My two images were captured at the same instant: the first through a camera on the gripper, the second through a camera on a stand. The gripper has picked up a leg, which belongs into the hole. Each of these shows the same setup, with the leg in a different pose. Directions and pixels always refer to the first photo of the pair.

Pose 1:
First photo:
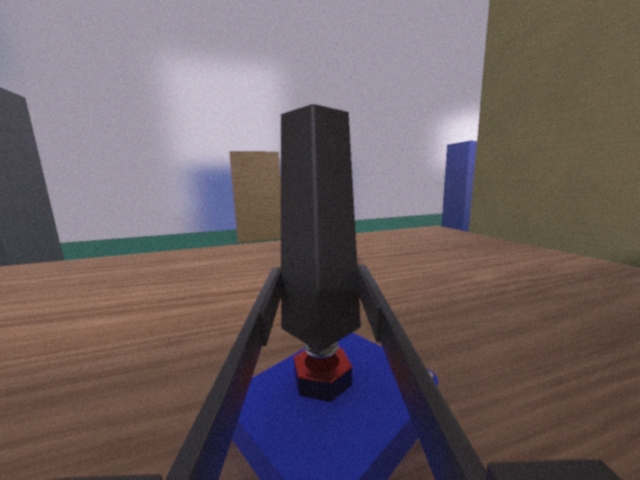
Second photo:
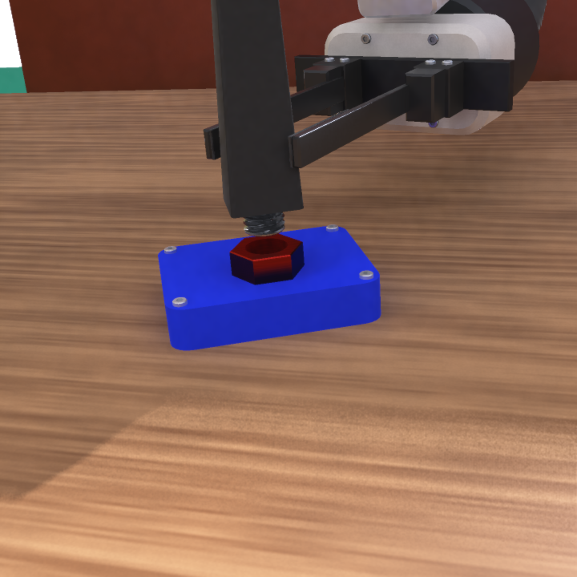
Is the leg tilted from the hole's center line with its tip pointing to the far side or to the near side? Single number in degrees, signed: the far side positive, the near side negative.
0
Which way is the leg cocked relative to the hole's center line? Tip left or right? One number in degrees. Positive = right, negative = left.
0
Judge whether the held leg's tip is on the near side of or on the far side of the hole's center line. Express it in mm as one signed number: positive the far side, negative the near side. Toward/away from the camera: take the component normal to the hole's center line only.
0
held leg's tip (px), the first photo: (321, 348)
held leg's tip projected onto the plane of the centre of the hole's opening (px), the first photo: (321, 360)

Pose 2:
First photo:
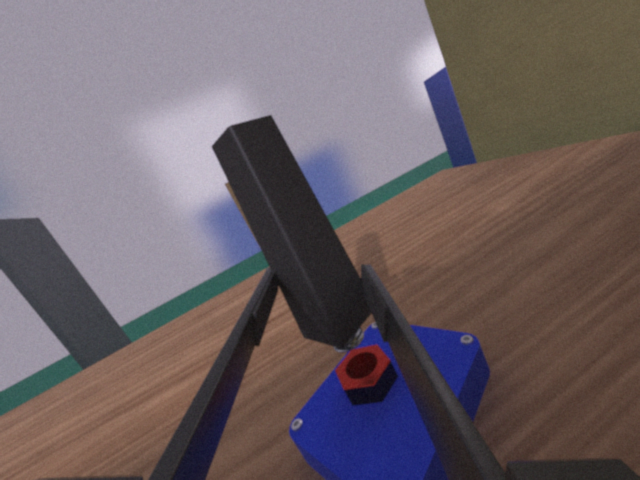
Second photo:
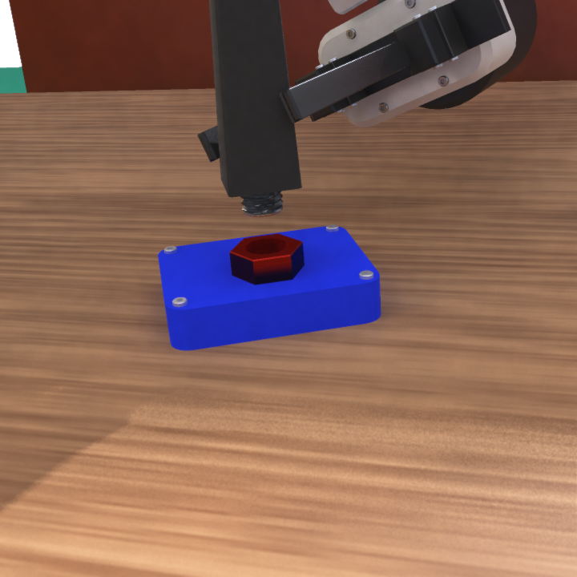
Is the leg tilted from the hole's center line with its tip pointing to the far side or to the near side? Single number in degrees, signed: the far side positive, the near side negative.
0
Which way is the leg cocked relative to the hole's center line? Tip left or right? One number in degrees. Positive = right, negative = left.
0
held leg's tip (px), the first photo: (348, 340)
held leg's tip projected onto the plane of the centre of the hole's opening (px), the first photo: (361, 364)
